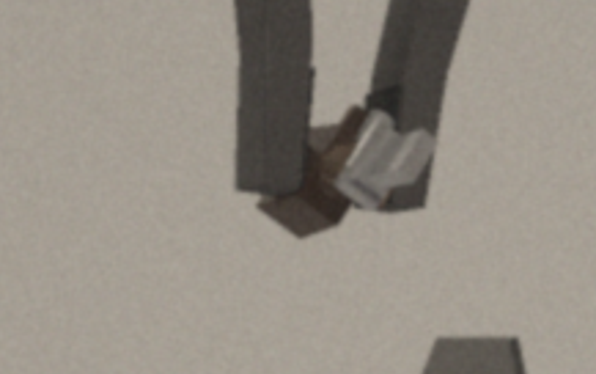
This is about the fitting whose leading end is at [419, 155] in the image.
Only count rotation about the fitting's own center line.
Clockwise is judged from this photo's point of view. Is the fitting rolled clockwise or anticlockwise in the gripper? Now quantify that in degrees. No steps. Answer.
clockwise, 28°
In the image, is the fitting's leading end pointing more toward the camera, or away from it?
toward
